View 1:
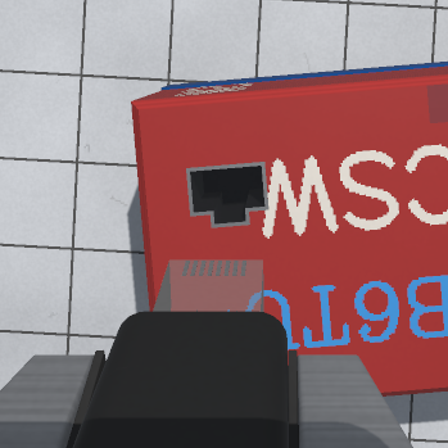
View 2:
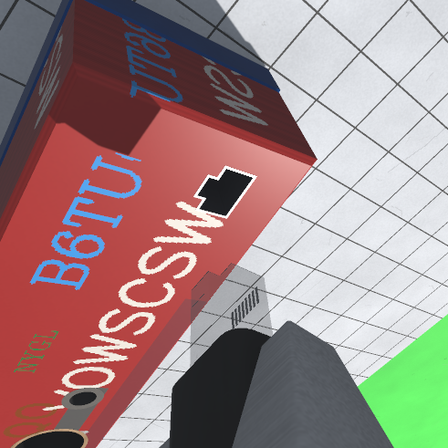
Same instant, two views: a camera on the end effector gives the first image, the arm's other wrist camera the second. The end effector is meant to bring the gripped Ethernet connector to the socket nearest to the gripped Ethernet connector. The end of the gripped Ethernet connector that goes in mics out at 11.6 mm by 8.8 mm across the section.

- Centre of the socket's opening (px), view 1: (227, 189)
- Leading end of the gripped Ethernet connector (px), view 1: (217, 282)
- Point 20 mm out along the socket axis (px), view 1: (215, 219)
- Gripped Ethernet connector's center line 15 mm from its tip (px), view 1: (203, 359)
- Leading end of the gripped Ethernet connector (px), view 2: (227, 291)
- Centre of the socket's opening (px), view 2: (226, 193)
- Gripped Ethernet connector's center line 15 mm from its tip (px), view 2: (232, 368)
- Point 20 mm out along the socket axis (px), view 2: (248, 262)
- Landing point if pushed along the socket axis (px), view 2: (199, 187)
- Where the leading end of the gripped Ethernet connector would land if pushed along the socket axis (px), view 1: (233, 225)

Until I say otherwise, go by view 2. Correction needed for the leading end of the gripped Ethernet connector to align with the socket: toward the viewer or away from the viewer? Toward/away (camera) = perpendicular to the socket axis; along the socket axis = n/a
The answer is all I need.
Away

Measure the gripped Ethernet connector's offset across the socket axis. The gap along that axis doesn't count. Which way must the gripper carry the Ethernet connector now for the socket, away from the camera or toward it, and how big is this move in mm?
Away from the camera, 3.8 mm.

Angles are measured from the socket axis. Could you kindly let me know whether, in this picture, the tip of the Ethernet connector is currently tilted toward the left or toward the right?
The tip is tilted toward the right.

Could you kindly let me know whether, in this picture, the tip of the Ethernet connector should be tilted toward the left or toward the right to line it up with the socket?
The tip should be tilted toward the left.

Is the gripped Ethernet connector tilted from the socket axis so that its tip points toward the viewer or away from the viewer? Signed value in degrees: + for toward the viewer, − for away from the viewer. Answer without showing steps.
-8

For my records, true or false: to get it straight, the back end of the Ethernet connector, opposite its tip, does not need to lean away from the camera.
False

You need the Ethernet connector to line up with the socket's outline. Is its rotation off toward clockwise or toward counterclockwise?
It's off toward clockwise.

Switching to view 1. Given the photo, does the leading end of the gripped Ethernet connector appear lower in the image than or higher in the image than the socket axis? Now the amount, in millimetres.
6.1 mm lower

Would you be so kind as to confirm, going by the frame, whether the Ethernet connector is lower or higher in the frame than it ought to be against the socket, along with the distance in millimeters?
Lower, 6.1 mm
